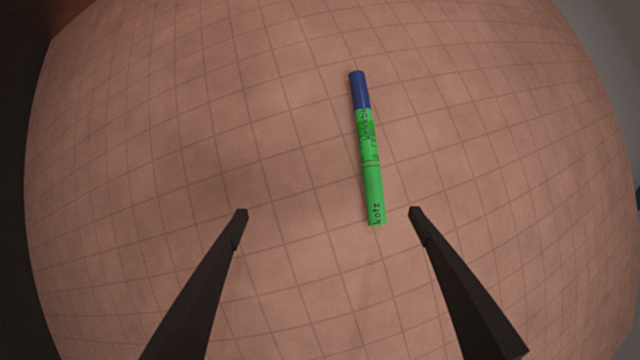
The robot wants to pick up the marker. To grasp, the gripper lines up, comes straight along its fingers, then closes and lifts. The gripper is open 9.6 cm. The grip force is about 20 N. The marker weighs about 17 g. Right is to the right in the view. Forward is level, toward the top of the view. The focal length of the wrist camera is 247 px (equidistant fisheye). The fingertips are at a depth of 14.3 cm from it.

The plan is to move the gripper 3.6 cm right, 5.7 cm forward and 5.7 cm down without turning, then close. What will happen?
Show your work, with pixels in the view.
Open fingertips: (312, 146) and (420, 147)
Their height above the table: 1.0 cm
Way in: clear.
The fingers overlap it by 0.8 cm from their tips.
Width at the pads: 1.5 cm
Once gripped, the pads press on it about 5° from head-on.
Weight: about 17 g
Center of mass: (367, 143)
The pads can hold that.
Answer: It's held firmly, and lifts cleanly.

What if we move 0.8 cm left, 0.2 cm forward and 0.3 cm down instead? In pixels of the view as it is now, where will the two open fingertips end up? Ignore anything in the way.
(238, 210) and (394, 208)

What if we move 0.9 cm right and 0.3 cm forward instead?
(263, 209) and (421, 206)

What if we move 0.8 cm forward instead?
(248, 201) and (407, 198)

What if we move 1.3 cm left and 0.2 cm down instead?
(229, 213) and (386, 211)

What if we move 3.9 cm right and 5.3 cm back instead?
(313, 301) and (459, 288)

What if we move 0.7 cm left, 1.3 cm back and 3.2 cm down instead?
(252, 231) and (384, 230)

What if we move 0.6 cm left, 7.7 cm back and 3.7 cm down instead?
(257, 311) and (382, 310)

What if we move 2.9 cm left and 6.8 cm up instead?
(132, 206) and (393, 208)
